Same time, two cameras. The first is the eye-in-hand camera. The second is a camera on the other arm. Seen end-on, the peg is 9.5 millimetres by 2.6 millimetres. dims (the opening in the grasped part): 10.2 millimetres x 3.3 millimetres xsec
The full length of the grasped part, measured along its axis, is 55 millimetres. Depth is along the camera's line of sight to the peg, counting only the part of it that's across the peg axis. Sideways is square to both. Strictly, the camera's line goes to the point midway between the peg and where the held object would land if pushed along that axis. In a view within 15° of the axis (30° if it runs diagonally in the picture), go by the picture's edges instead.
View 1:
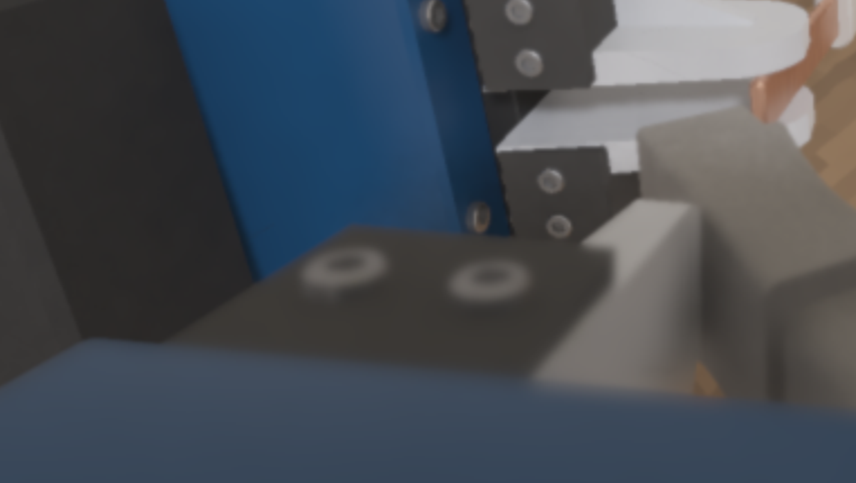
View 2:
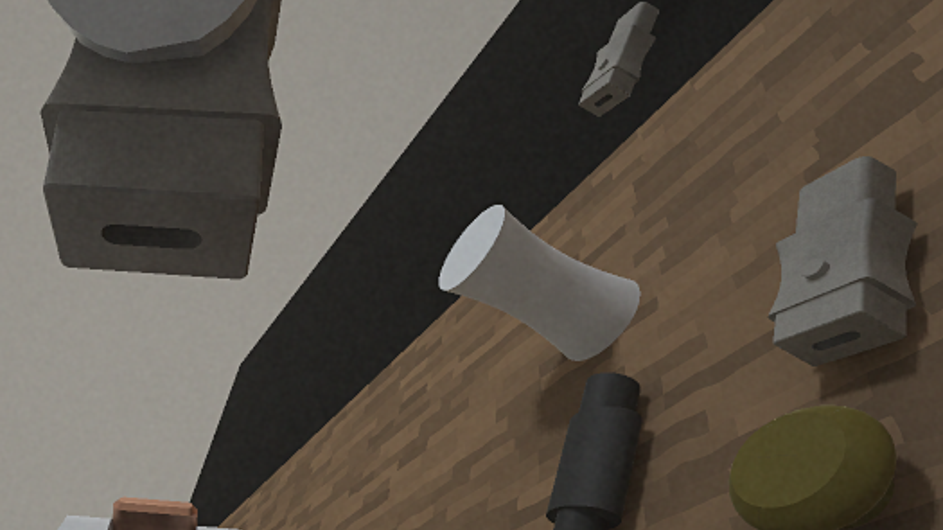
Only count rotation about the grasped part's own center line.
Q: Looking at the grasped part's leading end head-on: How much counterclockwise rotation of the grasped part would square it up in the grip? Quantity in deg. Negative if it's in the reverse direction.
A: +4

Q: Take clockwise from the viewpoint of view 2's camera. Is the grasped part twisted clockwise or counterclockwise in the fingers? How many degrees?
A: Clockwise, 4°

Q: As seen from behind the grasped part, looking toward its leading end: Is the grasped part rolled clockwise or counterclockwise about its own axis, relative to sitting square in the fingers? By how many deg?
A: Counterclockwise, 4°
